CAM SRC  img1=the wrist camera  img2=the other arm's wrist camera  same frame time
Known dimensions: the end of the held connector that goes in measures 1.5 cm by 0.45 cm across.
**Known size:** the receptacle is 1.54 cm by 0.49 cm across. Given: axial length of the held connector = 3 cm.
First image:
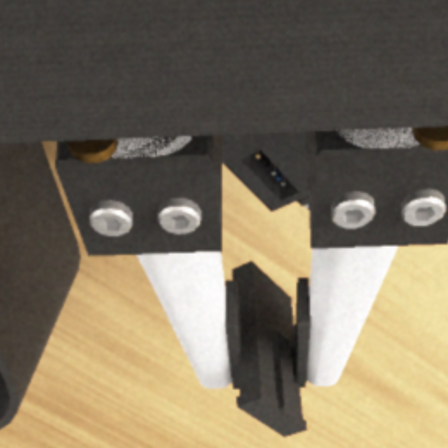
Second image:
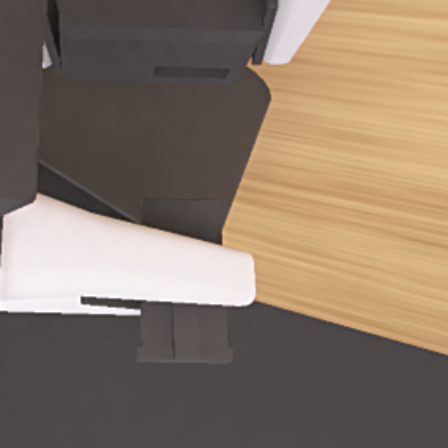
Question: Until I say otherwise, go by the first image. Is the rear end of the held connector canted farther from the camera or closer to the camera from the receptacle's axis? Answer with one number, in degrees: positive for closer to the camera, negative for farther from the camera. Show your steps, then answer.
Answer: If it were straight, the held connector would be seen about 57° from end-on
It's seen about 55° from end-on
Its rear end leans 57 - 55 = 2° closer to the camera, so its leading end points farther from the camera
So: 2
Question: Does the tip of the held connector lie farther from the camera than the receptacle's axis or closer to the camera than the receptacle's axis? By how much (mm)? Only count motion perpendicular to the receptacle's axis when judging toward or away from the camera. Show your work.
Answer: The first image: leading end at (262, 282), receptacle at (271, 176)
The second image: leading end at (179, 201), receptacle at (190, 72)
Let g be the gap along the axis, d the offset away from the first image's camera, and s the offset to the right in the first image
s ≈ -2.2 mm
In the first image it looks 19.3 mm out along the axis: 0.76 g + 0.65 d + 0.01 s = 19.3
In the second image it looks -2.9 mm across the axis (right is positive): 0.76 d + 0.65 s = -2.9
Solving: g = 27.1 mm, d = -1.9 mm
So: Closer, 1.9 mm
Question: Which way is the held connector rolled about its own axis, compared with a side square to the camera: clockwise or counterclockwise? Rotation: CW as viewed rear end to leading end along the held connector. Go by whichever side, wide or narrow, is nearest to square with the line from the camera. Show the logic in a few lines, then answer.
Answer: Across its leading end, its midline runs from (252, 286) to (272, 278)
Square to the camera, that would run from (250, 283) to (273, 281)
So it's rolled about 29° counterclockwise
So: Counterclockwise
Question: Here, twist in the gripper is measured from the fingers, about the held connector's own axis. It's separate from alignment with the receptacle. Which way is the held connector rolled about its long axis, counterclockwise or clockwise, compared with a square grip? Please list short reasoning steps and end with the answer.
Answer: Across its leading end, its midline runs from (252, 286) to (272, 278)
Square in the fingers, that would run from (250, 283) to (273, 281)
So it's rolled about 31° counterclockwise
So: Counterclockwise
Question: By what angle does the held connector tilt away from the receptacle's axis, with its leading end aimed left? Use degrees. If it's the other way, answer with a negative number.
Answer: 3
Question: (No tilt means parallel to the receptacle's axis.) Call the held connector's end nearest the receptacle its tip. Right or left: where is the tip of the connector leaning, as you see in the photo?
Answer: left
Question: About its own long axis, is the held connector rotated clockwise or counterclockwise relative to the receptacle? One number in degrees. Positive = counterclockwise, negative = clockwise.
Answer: -1
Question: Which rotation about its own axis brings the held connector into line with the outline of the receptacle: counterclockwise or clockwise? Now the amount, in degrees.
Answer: Counterclockwise, 1°
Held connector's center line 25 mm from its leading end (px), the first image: (271, 396)
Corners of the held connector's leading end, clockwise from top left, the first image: (231, 268), (251, 259), (291, 296), (272, 304)
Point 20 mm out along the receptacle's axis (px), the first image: (273, 257)
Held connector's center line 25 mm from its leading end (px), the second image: (183, 334)
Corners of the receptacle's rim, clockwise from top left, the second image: (154, 66), (230, 68), (225, 78), (152, 76)
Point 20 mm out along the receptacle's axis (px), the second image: (193, 165)
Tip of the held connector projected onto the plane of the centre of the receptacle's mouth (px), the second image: (176, 74)
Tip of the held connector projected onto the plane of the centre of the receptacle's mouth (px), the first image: (260, 170)
